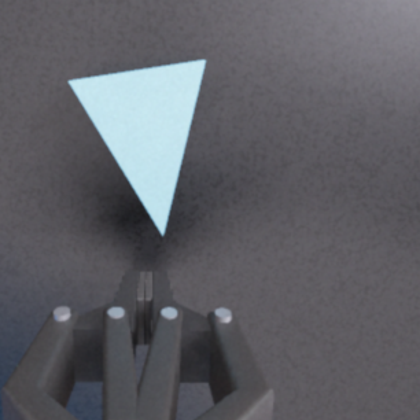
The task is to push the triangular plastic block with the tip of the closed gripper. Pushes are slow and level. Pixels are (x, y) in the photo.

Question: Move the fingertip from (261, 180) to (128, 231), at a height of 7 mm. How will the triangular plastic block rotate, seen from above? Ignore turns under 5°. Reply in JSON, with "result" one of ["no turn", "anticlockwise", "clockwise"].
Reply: {"result": "clockwise"}
